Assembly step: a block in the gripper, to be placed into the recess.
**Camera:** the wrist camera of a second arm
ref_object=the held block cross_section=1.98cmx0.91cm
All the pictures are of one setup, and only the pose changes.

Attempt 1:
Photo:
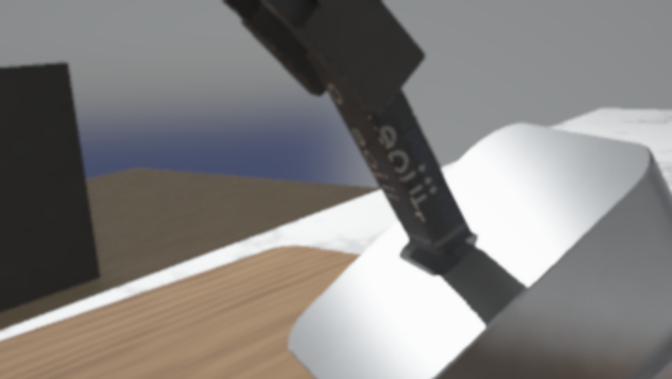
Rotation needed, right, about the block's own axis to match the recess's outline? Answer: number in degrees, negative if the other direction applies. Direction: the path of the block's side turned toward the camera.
0
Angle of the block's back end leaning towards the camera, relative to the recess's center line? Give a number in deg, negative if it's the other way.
-6
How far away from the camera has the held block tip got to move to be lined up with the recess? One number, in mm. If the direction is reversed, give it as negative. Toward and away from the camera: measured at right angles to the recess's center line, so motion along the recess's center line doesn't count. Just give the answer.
2.5

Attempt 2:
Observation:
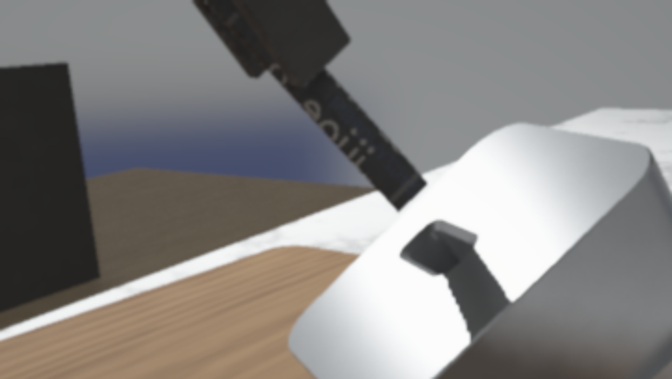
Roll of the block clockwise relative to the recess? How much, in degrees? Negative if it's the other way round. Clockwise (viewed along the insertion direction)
15
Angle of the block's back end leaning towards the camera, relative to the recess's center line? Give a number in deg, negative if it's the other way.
-23
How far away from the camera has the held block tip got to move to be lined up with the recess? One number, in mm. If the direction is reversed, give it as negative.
-4.2

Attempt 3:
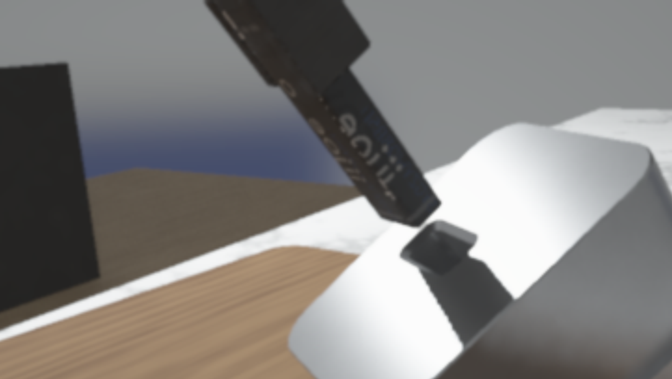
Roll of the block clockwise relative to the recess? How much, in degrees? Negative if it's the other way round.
-4
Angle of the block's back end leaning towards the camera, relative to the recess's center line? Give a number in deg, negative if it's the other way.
0
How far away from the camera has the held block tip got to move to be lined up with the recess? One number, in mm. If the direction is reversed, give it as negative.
-4.9

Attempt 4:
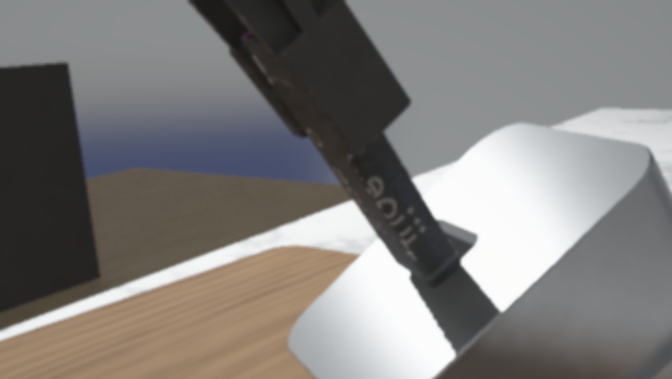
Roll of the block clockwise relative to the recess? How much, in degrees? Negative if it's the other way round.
0
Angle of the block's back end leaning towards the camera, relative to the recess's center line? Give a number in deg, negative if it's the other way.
5
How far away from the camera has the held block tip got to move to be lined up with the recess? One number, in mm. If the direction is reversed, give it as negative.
6.2
